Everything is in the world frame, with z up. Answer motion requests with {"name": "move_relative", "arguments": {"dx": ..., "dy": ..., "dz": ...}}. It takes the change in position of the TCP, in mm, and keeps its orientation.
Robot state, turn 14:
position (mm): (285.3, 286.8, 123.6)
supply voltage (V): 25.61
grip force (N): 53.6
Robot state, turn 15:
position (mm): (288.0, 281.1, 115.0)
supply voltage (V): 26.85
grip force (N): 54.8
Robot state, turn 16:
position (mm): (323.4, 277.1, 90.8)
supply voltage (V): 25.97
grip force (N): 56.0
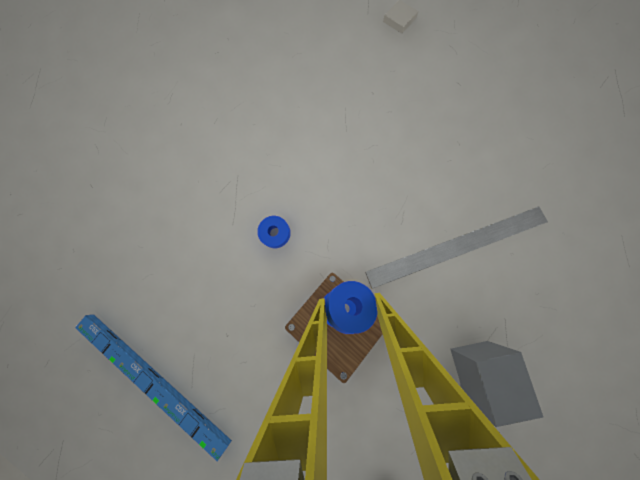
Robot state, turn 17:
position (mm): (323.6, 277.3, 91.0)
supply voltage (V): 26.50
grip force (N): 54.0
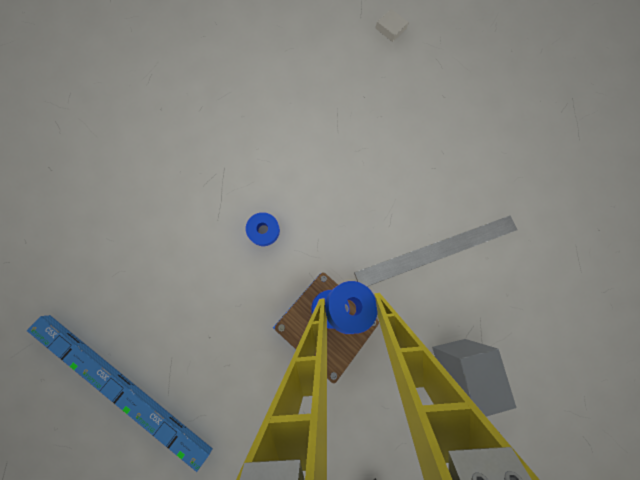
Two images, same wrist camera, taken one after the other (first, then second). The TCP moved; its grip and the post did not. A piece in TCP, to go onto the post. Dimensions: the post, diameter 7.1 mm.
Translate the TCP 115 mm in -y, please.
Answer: {"name": "move_relative", "arguments": {"dx": 0.0, "dy": -115.0, "dz": 0.0}}
